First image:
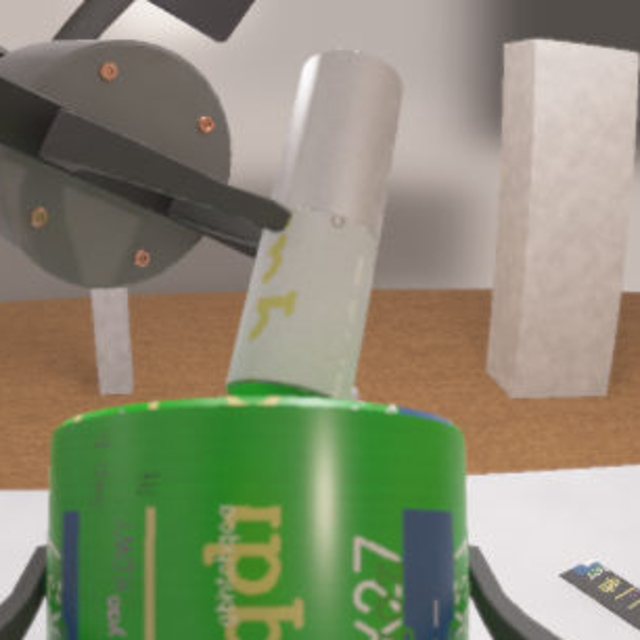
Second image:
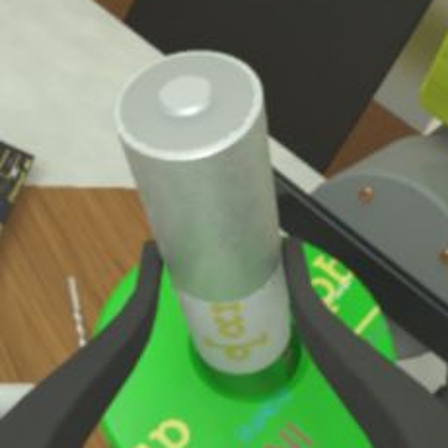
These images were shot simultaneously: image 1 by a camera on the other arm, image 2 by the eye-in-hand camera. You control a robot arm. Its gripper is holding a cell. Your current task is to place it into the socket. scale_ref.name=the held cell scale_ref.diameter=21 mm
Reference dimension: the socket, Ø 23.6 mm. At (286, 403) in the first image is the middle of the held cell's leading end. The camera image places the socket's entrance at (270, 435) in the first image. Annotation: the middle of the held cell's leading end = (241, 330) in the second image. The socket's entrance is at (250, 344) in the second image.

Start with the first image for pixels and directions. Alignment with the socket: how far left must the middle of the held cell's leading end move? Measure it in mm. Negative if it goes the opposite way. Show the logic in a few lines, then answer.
Leading end at (286, 403), socket at (270, 435)
Gap along the axis ≈ 5.6 mm
Pushed straight in, it lands at (286, 436)
Its miss has a component of 15.9 px right
Scale that way ≈ 6.08 px/mm
Offset = 15.9 / 6.08 = 2.6 mm
Answer: 2.6
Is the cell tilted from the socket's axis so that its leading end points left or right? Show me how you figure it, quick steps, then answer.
Leading end at (286, 403)
50 mm back along its center line: (337, 158)
If it were straight, that would be at (283, 143)
The difference has a component of 54.7 px right
At about 5.27 px/mm, that's 54.7 / 5.27 = 10.4 mm
Its back end leans asin(10.4 / 50) = 12° that way, so its leading end points left
Answer: left
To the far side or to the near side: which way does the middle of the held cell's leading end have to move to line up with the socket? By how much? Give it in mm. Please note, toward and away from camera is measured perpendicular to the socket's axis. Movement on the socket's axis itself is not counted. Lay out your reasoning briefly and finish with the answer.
The first image: leading end at (286, 403), socket at (270, 435)
The second image: leading end at (241, 330), socket at (250, 344)
Let g be the gap along the axis, d the offset away from the first image's camera, and s the offset to the right in the first image
s ≈ 2.6 mm
In the first image it looks 5.4 mm out along the axis: 0.99 g - 0.16 d = 5.4
In the second image it looks 2.4 mm out along the axis: 0.36 g - 0.82 d + 0.44 s = 2.4
Solving: g = 5.6 mm, d = 0.9 mm
Answer: near side, 0.9 mm
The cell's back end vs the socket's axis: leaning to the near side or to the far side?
far side
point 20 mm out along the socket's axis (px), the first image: (270, 319)
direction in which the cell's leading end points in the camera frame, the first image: [-0.21, 0.94, -0.26]
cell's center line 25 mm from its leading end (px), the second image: (227, 270)
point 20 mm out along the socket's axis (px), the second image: (261, 310)
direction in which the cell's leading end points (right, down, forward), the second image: [0.14, 0.72, 0.69]
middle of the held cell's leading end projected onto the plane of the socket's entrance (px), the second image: (239, 339)
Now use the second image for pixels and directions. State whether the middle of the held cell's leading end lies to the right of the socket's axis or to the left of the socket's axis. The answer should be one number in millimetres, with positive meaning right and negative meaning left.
-2.7
